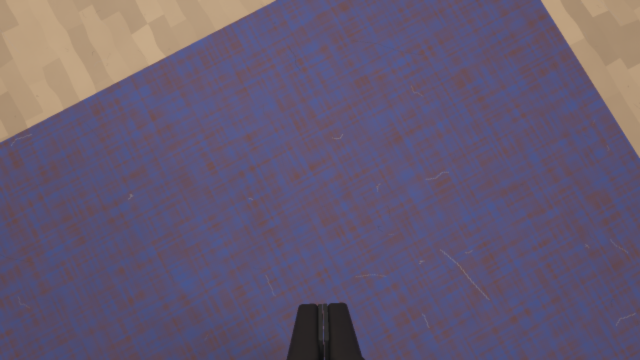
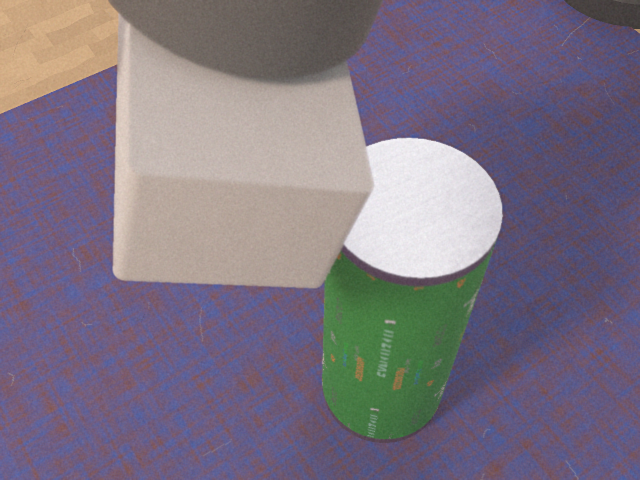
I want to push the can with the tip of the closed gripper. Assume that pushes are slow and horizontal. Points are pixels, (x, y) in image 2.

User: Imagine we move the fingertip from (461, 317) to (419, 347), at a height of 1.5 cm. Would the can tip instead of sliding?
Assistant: No
